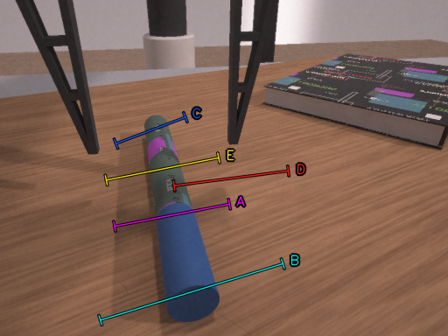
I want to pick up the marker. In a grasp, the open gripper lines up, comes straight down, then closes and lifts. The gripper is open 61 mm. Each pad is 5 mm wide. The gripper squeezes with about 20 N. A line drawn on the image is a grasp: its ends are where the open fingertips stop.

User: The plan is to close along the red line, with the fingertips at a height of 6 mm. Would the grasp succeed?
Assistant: No
